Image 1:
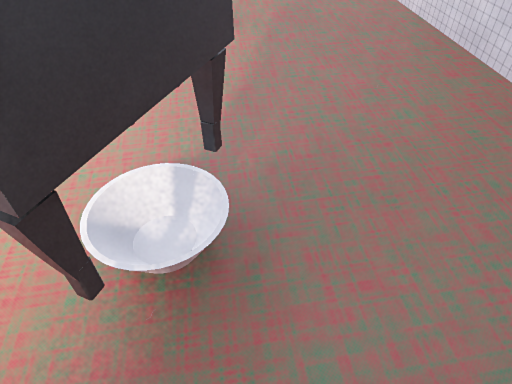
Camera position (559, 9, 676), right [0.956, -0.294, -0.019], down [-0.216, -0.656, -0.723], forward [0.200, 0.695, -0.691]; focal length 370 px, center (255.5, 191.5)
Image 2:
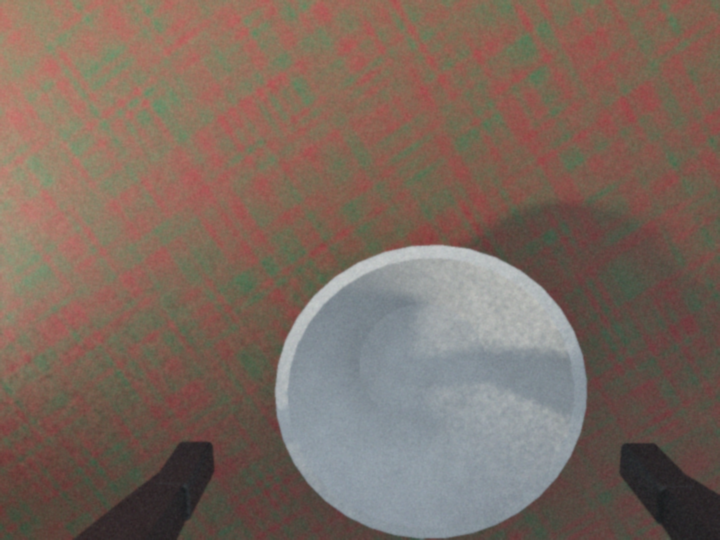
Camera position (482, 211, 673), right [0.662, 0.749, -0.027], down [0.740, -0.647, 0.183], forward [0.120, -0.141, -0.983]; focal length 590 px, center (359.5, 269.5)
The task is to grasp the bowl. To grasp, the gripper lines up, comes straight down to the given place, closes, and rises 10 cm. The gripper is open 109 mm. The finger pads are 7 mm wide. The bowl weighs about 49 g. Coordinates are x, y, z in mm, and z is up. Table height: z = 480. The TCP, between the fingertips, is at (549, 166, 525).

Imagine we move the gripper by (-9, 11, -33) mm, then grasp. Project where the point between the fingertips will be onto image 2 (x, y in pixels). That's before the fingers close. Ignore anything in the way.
(416, 366)

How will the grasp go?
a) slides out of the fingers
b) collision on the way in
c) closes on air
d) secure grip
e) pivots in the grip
d
